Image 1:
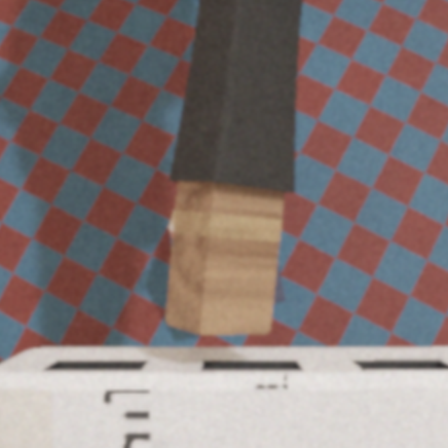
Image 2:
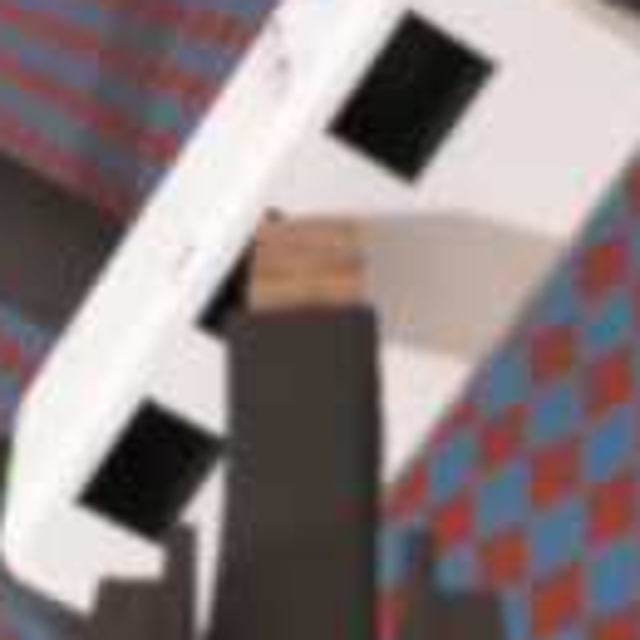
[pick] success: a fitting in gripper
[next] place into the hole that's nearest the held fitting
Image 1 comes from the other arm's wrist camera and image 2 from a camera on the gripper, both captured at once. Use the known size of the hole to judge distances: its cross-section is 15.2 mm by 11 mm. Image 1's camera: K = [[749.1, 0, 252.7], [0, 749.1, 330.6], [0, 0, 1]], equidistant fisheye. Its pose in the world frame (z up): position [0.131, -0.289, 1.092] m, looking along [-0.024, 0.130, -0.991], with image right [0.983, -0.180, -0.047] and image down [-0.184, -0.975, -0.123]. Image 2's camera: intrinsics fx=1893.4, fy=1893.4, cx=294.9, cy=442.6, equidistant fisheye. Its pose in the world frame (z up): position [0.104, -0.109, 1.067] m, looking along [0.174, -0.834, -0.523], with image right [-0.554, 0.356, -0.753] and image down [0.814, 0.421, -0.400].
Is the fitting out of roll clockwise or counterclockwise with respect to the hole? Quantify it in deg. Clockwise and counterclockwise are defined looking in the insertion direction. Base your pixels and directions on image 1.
38 deg counterclockwise
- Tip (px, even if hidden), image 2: (311, 275)
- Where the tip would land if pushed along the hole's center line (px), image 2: (307, 253)

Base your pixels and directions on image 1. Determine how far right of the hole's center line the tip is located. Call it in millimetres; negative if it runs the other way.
-5
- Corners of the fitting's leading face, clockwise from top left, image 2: (260, 218), (352, 212), (361, 330), (271, 336)
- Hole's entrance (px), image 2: (276, 292)
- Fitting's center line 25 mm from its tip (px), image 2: (306, 399)

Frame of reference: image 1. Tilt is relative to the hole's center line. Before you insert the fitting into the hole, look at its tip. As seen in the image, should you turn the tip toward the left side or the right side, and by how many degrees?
The right side, 5 degrees

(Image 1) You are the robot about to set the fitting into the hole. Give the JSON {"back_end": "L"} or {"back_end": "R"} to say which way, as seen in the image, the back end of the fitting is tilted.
{"back_end": "R"}
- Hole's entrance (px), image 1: (251, 365)
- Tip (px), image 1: (217, 329)
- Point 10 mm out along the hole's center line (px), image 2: (282, 332)
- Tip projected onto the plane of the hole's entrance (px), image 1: (217, 365)
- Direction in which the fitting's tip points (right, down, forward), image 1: [-0.10, 0.98, 0.15]

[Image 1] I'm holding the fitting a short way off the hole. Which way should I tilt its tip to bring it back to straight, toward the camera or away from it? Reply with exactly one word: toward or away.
toward

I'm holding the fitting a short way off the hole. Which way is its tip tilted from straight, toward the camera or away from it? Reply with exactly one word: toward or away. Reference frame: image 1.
away
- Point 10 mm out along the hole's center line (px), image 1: (251, 302)
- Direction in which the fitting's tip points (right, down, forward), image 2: [0.02, -0.51, 0.86]
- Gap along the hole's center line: 6 mm

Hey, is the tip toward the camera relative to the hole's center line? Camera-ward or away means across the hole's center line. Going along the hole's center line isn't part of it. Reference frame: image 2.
Yes

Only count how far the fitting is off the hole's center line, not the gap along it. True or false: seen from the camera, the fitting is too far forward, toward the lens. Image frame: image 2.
True
